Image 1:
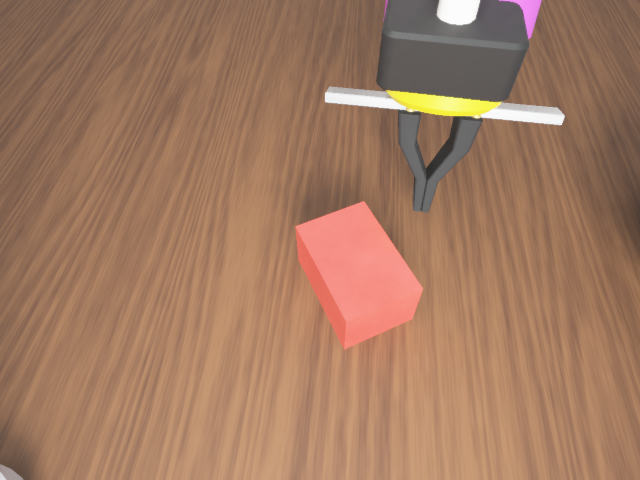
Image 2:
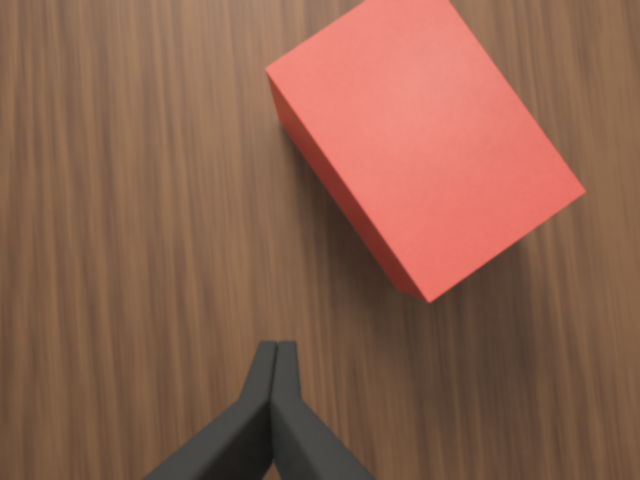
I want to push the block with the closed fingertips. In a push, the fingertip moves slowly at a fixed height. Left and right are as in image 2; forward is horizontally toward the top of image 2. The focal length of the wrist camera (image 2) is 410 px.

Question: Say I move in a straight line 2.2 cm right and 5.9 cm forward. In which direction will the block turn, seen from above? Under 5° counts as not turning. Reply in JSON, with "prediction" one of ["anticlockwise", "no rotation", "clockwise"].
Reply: {"prediction": "clockwise"}
